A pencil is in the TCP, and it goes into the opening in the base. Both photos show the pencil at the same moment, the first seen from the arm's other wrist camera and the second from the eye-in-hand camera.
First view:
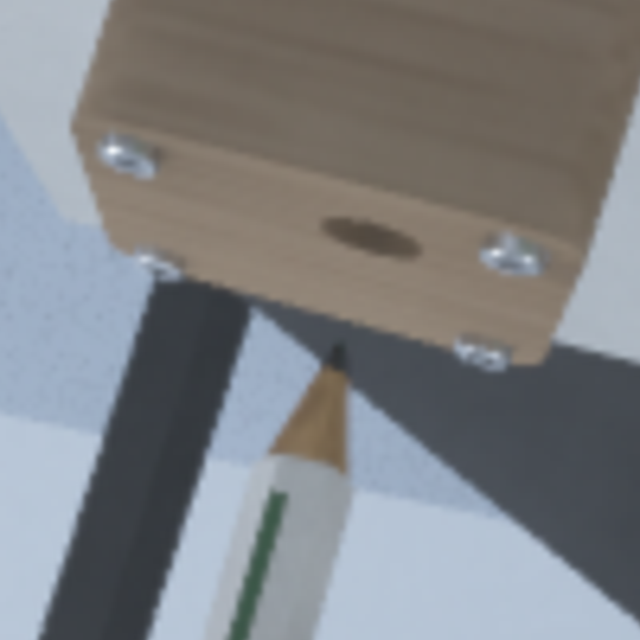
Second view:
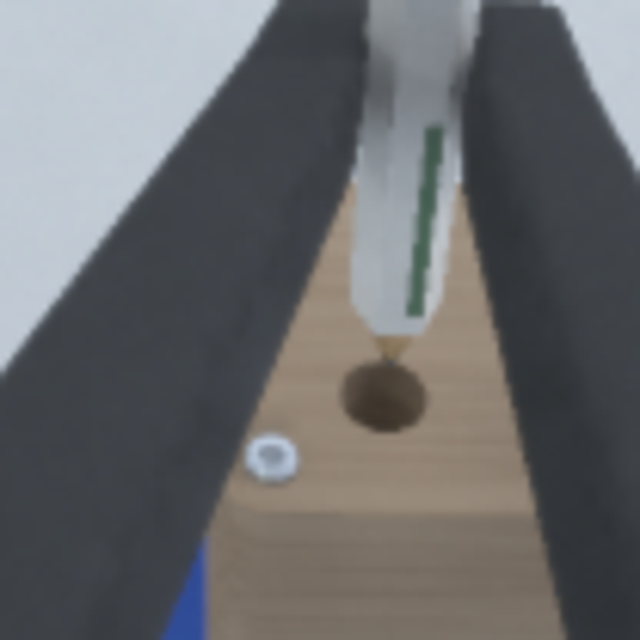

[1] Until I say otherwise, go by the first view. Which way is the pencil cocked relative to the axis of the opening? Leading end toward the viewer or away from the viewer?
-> Away
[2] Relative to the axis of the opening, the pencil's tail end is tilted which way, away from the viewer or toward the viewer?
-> Toward
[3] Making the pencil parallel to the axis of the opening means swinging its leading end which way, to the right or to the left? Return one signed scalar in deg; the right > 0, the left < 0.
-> 2
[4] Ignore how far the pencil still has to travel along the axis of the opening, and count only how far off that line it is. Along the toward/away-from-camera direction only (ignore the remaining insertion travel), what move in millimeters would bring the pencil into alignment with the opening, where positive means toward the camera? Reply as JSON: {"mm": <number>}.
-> {"mm": -3.5}
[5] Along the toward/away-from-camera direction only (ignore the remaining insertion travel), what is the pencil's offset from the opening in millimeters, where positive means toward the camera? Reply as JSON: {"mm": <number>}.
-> {"mm": 3.5}
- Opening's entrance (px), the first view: (371, 238)
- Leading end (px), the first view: (341, 343)
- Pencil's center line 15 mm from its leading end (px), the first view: (294, 510)
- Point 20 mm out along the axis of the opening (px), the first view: (300, 463)
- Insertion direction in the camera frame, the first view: [0.31, -0.95, 0.05]
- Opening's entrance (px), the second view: (383, 396)
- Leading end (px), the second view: (389, 361)
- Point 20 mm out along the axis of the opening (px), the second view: (398, 267)
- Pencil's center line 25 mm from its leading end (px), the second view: (402, 223)
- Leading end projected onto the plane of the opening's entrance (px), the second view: (381, 424)
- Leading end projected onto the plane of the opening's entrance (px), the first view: (378, 228)
